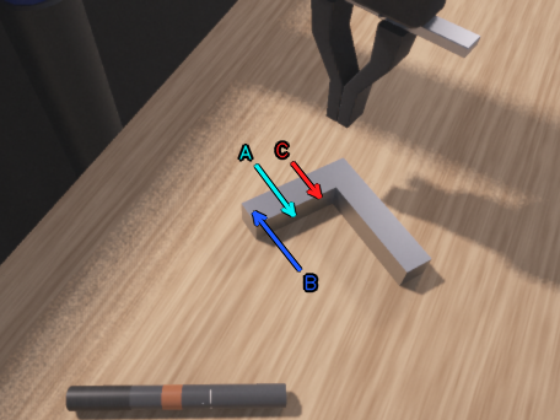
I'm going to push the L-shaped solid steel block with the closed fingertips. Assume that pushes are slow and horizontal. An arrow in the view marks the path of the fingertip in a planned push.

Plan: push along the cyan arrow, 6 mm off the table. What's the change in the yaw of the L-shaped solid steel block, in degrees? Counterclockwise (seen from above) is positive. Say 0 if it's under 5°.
20
